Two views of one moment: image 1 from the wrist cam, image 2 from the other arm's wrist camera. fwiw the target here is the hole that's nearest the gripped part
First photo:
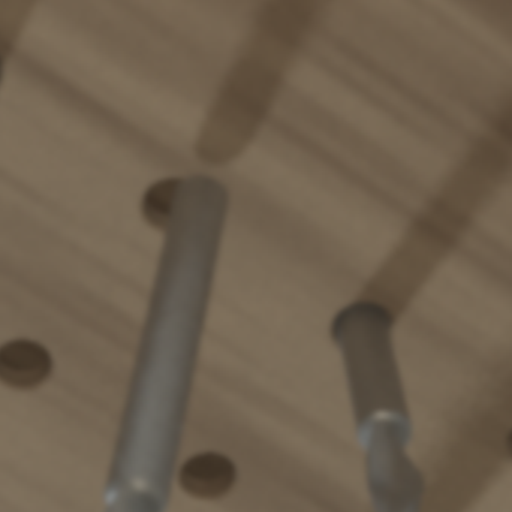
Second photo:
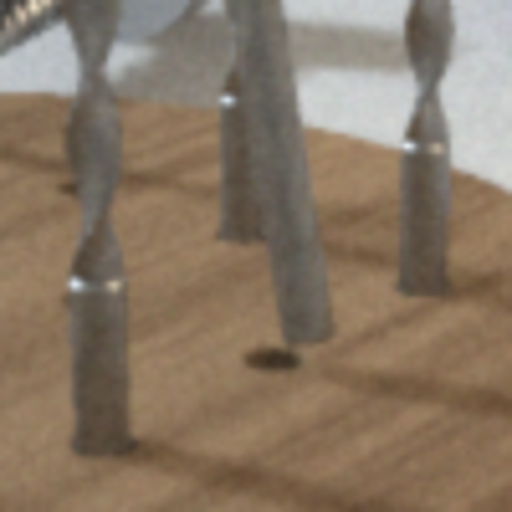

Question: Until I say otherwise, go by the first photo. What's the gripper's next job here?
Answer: Tilt the gripped part's tail end 12.5° to the right and 8.6° nearer to the camera, pivoting on its leading end. Move the gripped part 2.5 mm to the left and 2.7 mm further from the camera. Then push it straight in.
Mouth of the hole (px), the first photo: (173, 205)
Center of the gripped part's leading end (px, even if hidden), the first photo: (203, 192)
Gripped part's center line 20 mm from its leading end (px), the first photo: (161, 381)
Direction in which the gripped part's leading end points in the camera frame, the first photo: [0.18, -0.58, 0.79]
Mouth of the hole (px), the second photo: (274, 358)
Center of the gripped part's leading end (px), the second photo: (309, 341)
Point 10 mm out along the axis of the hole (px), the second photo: (274, 245)
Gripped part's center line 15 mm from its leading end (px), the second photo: (280, 160)
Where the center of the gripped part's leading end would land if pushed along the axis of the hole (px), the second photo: (309, 369)
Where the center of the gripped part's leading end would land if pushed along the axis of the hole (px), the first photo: (201, 175)
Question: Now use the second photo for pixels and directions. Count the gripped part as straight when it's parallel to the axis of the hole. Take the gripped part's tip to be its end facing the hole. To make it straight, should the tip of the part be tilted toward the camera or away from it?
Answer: The tip should be tilted 12.0° away from the camera.
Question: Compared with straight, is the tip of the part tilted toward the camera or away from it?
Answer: The tip is tilted 12.0° toward the camera.
